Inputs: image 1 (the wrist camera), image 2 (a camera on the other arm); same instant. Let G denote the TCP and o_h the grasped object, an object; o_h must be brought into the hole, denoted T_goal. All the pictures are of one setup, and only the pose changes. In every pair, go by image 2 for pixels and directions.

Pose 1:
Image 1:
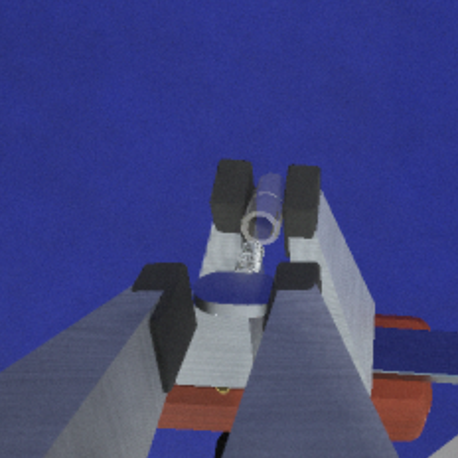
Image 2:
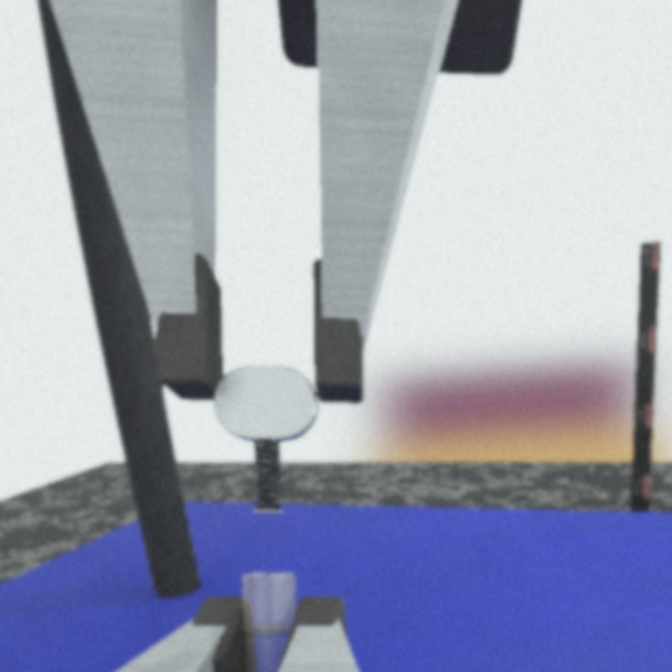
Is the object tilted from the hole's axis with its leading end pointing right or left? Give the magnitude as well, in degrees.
0.0 degrees
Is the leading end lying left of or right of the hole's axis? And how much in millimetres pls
0.0 mm
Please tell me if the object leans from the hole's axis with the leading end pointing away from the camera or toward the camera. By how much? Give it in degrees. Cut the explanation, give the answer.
0.0 degrees
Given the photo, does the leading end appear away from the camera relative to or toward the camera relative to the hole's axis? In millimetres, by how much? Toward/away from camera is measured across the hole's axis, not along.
0.0 mm
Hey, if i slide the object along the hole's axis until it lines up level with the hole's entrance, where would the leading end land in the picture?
[269, 574]
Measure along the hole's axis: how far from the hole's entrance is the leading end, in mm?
10.6 mm

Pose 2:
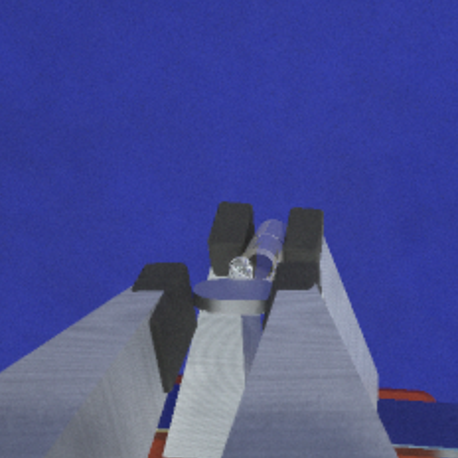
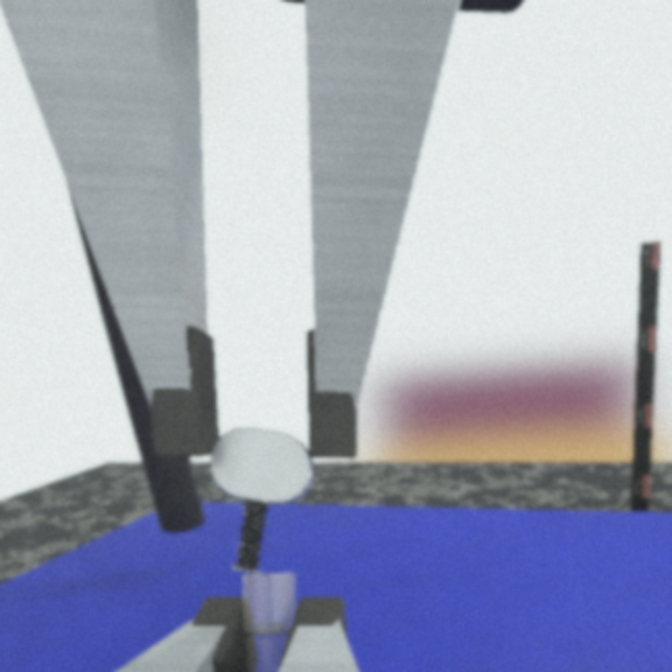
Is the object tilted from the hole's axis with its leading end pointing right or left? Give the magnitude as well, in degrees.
9.5 degrees left
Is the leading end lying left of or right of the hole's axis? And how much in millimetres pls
3.9 mm left
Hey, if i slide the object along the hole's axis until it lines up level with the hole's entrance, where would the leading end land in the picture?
[246, 574]
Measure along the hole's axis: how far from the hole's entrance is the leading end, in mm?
0.5 mm

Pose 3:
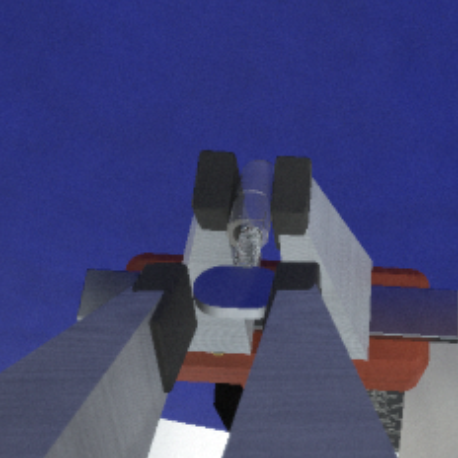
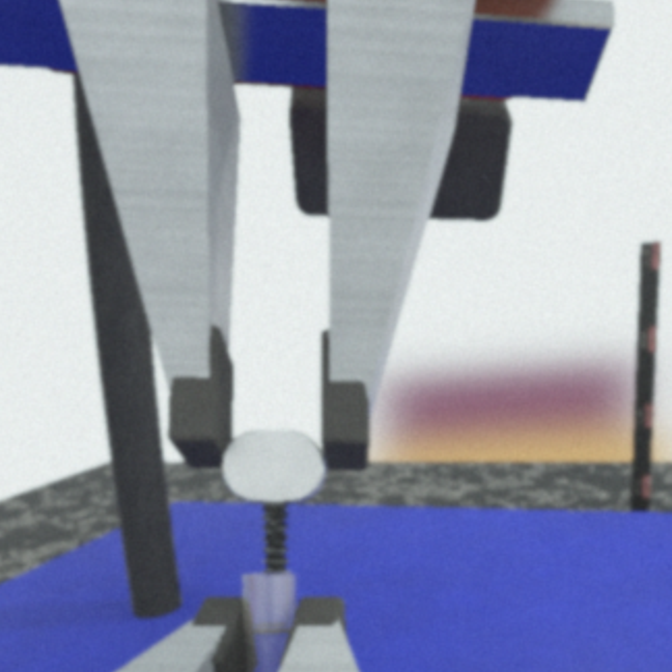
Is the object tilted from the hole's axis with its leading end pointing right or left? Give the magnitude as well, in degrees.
0.1 degrees left
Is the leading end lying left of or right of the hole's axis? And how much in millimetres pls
1.1 mm right
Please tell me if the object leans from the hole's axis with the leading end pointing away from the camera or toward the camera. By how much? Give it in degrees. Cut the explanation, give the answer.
0.8 degrees toward
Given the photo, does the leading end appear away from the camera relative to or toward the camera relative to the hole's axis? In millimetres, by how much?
0.3 mm away
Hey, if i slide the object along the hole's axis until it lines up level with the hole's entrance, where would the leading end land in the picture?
[276, 574]
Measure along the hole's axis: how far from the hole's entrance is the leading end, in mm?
0.2 mm

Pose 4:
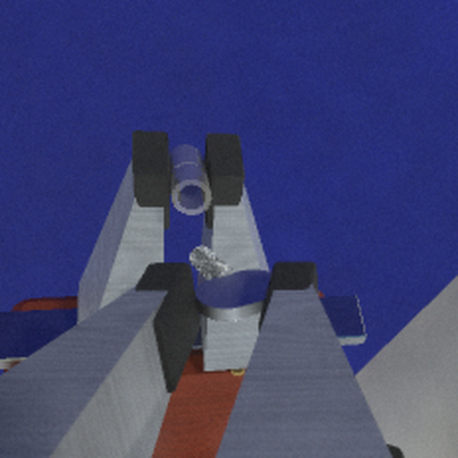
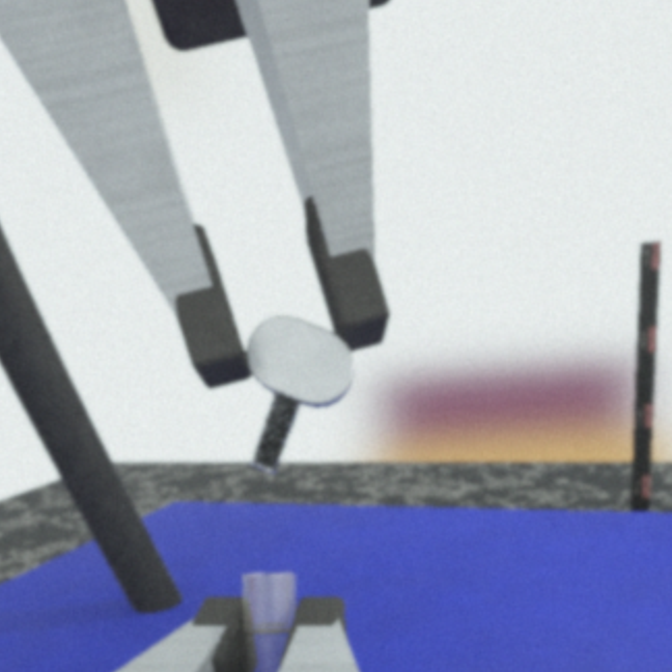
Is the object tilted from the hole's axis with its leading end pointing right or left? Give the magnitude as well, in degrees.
20.4 degrees left
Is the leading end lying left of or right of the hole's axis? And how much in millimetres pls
0.8 mm left
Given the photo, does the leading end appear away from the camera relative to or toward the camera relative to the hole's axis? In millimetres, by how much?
5.9 mm toward
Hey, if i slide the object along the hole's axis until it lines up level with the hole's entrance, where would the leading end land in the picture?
[264, 575]
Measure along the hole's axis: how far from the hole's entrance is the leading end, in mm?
17.4 mm

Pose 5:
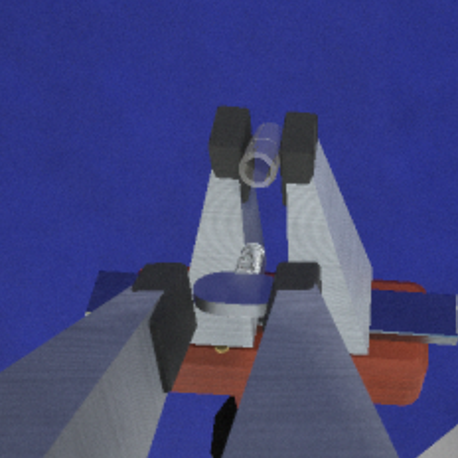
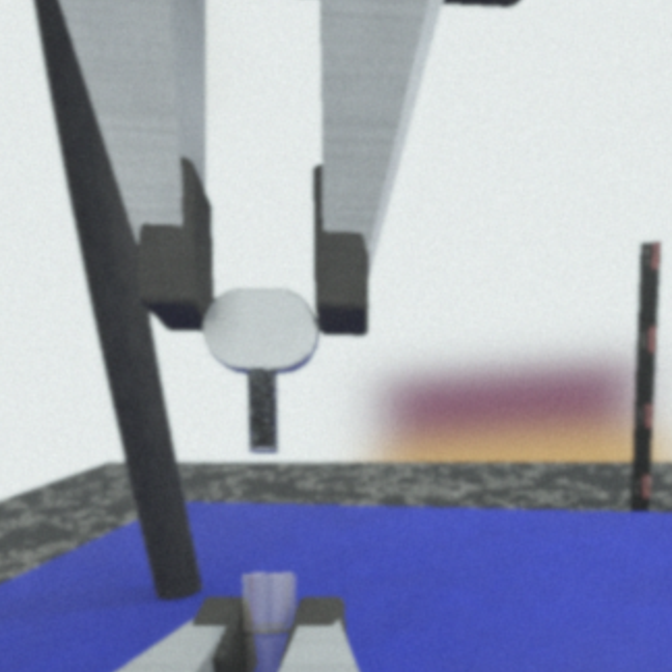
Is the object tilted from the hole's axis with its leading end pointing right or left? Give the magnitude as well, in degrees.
0.0 degrees
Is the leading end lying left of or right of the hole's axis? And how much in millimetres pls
0.6 mm left
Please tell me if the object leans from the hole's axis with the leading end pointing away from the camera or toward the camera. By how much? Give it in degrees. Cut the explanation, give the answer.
0.8 degrees toward
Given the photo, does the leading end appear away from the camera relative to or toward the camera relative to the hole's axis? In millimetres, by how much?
11.6 mm toward
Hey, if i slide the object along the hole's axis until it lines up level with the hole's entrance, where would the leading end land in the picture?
[265, 576]
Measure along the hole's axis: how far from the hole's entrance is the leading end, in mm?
19.3 mm

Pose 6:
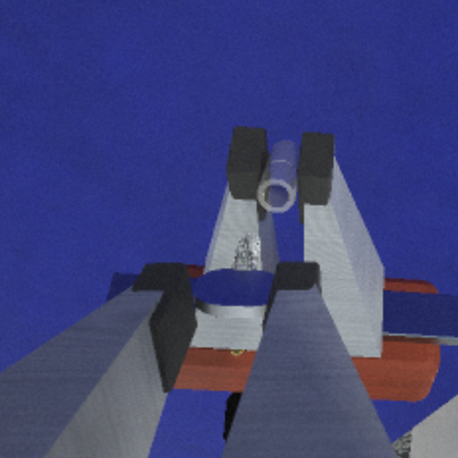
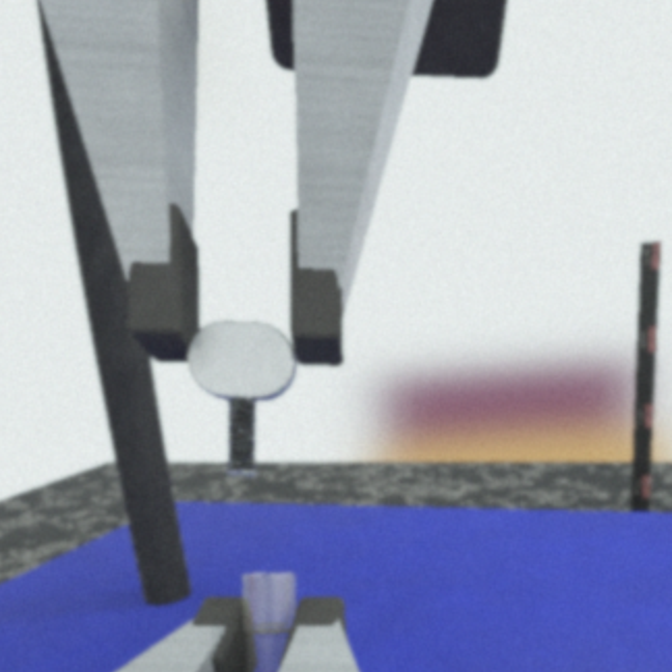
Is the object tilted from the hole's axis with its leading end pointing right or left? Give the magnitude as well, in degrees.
1.8 degrees left
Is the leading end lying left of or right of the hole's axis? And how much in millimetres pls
4.3 mm left
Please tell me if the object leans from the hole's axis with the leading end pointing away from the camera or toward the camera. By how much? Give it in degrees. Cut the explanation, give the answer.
1.6 degrees away
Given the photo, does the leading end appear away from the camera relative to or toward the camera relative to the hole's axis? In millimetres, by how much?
2.2 mm toward
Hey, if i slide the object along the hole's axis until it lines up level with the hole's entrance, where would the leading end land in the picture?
[243, 575]
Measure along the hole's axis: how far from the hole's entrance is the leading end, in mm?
16.8 mm
